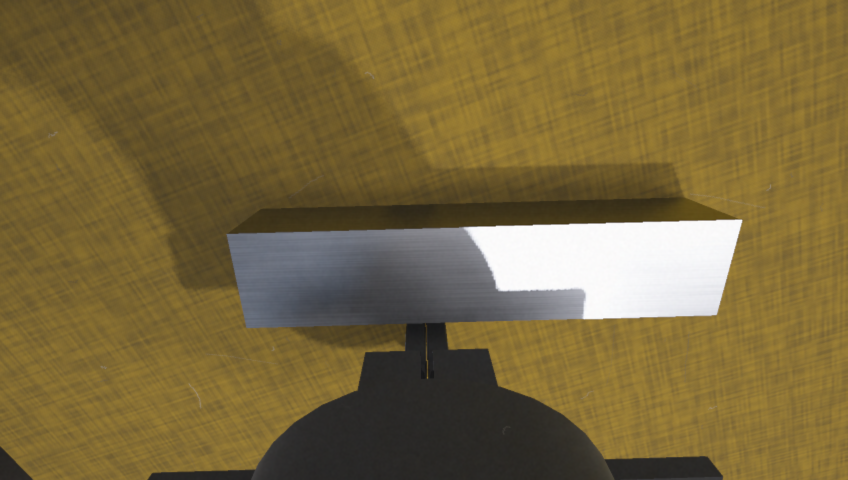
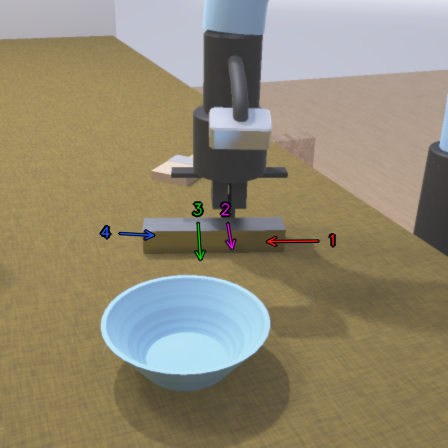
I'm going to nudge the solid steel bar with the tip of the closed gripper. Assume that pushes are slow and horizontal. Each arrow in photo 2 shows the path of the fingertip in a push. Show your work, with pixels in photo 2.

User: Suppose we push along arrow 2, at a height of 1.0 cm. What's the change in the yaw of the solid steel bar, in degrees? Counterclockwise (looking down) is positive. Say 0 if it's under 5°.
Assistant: Center of mass: (213, 235)
Path: (227, 223) to (232, 248)
Looking along the push, its line passes 1.8 cm left of the center of mass.
Pushing on the left turns it clockwise.
Answer: -36
